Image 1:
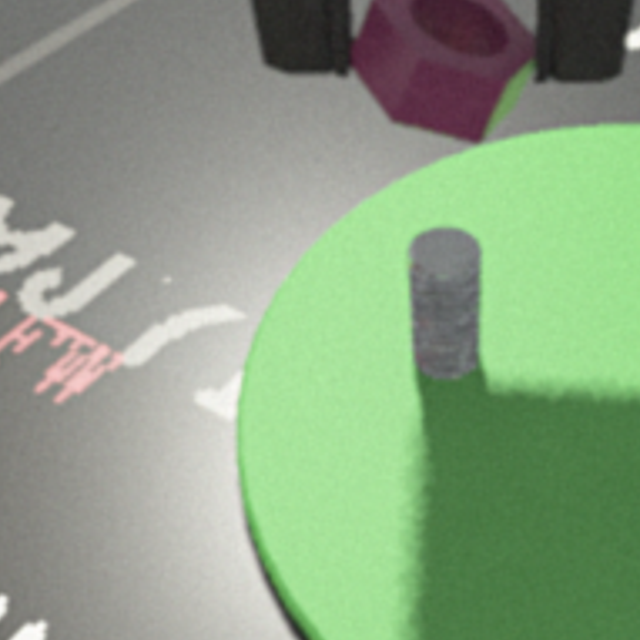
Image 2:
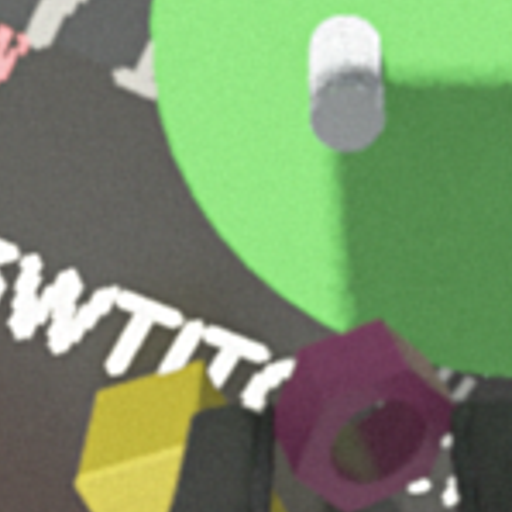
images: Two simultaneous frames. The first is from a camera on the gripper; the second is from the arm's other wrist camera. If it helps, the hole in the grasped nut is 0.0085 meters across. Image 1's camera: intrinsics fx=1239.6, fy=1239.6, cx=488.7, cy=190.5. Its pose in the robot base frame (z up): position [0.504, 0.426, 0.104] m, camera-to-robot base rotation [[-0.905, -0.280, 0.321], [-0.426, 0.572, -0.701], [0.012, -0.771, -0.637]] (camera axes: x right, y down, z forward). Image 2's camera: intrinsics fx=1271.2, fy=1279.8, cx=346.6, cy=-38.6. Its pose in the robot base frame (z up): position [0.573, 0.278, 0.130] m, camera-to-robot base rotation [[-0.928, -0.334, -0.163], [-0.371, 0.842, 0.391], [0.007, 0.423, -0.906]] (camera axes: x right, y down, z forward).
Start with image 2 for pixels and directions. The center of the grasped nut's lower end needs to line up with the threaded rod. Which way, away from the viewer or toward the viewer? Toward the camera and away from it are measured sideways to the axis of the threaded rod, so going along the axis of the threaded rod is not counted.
toward
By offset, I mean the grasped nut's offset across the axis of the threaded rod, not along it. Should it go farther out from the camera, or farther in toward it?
Farther in toward the camera, 9.8 mm.
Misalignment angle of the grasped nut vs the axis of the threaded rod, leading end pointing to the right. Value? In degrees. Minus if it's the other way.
-21
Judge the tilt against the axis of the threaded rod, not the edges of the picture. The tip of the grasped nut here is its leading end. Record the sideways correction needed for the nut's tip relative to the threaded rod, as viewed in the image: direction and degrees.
Right, 21°
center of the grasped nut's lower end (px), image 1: [431, 87]
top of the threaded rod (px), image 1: [444, 249]
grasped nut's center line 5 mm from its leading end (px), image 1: [452, 40]
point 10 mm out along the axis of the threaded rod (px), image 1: [443, 173]
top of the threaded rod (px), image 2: [346, 120]
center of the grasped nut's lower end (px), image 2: [348, 386]
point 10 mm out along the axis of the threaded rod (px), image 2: [346, 177]
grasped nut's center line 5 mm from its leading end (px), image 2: [370, 426]
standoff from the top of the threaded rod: 26.9 mm
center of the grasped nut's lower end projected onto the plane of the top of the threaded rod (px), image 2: [346, 200]
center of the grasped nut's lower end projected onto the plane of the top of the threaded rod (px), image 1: [435, 317]
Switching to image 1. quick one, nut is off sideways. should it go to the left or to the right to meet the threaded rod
to the right
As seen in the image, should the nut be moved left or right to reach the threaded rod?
Right
